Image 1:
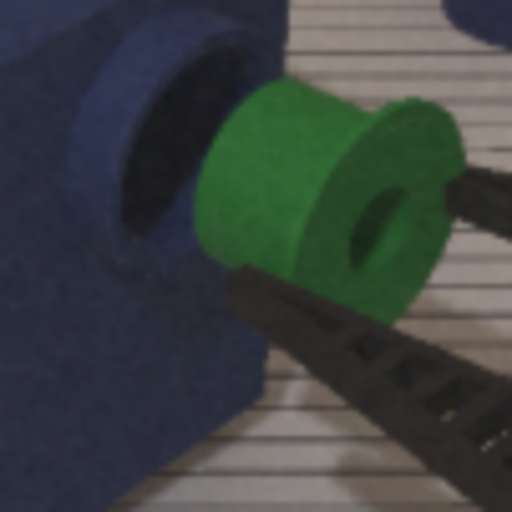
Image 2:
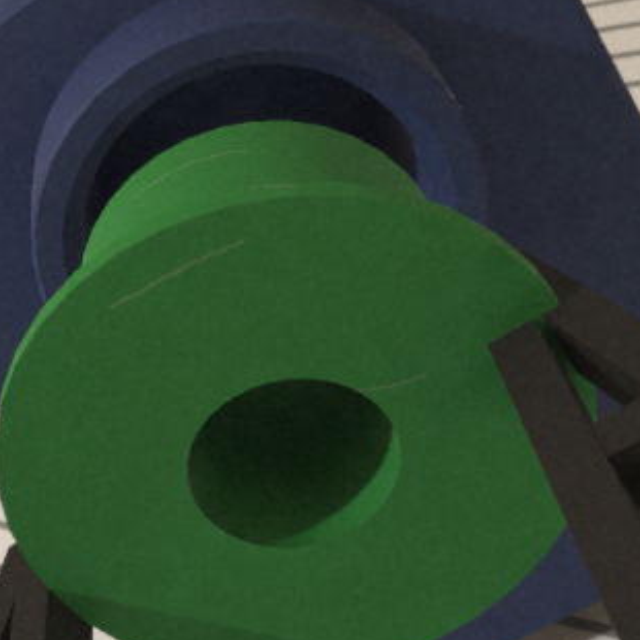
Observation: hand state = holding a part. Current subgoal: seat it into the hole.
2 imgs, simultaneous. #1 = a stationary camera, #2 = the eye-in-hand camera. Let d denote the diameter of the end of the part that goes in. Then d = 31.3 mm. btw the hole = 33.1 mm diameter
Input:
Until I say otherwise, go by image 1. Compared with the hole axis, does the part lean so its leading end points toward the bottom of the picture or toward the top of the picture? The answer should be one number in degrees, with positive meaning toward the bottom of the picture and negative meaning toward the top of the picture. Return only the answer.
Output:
0

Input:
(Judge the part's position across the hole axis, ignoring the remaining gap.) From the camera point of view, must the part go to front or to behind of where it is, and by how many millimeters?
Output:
To behind, 1.6 mm

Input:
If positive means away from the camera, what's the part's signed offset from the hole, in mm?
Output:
-1.6 mm

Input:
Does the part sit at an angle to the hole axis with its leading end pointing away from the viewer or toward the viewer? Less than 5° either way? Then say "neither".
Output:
neither

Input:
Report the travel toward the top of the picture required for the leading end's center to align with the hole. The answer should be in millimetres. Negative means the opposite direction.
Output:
-1.9

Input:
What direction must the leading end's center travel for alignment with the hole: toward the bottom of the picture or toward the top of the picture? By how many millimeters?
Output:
down, 1.9 mm
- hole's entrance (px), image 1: (198, 153)
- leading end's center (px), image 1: (260, 171)
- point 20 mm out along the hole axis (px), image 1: (294, 202)
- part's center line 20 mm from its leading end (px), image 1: (358, 220)
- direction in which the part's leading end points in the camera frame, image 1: [-0.72, -0.42, 0.55]
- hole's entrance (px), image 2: (259, 241)
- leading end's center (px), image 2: (262, 293)
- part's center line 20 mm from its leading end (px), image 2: (287, 431)
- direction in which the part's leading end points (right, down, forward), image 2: [-0.01, -0.58, 0.81]
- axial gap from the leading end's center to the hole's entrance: 12.8 mm
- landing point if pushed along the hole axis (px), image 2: (245, 222)
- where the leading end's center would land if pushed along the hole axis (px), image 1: (198, 140)
